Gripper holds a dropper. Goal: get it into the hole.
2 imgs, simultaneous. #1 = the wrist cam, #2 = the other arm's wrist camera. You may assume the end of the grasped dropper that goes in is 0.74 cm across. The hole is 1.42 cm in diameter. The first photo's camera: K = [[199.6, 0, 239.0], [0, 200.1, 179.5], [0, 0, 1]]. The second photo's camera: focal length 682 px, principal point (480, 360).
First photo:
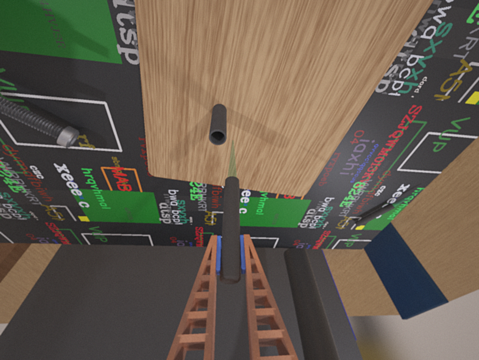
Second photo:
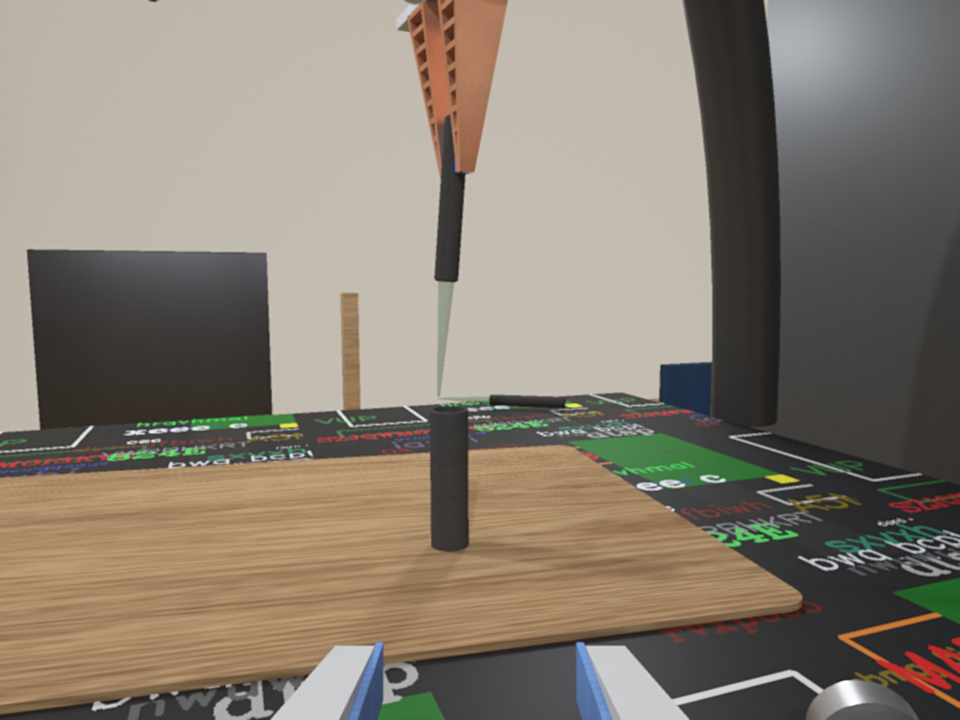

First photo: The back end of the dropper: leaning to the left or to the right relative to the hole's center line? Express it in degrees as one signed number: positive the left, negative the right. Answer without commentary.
2

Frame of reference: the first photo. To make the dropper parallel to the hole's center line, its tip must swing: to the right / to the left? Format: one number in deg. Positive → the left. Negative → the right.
2

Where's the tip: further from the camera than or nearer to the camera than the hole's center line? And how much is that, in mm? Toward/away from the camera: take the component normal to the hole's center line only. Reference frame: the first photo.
0.4 mm further

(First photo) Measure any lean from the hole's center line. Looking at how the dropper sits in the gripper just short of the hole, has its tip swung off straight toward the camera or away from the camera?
Its tip has swung 4° toward the camera.

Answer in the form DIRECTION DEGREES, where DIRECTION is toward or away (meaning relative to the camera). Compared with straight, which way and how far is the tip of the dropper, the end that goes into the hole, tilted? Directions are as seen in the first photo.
toward 4
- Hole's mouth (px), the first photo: (217, 137)
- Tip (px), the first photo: (232, 140)
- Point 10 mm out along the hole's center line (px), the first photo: (217, 143)
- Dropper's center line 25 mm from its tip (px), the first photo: (232, 157)
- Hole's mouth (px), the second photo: (449, 409)
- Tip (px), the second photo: (438, 395)
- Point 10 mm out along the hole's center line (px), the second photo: (448, 386)
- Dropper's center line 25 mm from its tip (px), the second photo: (442, 341)
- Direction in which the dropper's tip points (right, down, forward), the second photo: [-0.07, 0.99, 0.11]
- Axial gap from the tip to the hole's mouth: 3.9 mm
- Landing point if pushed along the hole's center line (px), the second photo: (438, 403)
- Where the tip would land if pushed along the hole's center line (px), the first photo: (232, 138)
